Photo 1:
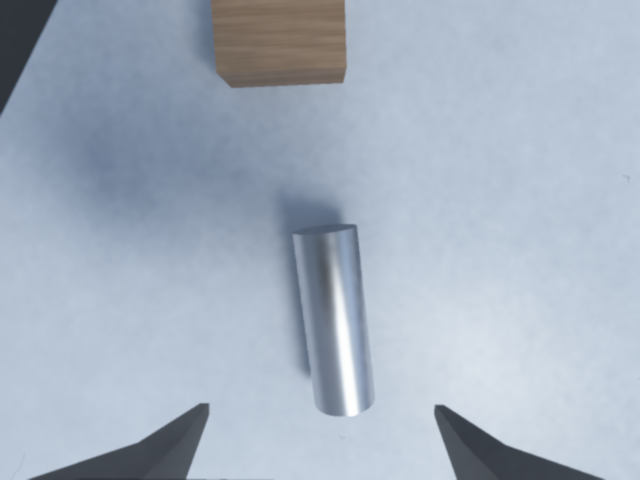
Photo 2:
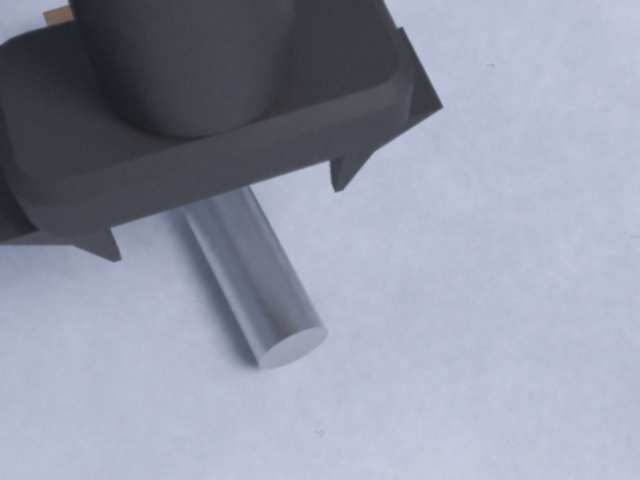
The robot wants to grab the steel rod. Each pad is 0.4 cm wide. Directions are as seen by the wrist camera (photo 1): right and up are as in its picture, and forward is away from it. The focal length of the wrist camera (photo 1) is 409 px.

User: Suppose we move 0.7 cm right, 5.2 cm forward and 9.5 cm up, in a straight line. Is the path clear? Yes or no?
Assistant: Yes

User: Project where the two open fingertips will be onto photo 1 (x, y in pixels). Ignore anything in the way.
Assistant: [256, 150] and [417, 150]

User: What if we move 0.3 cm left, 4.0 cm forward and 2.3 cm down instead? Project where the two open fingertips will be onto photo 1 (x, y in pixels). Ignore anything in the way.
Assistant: [228, 422] and [401, 423]

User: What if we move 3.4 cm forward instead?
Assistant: [232, 373] and [410, 374]
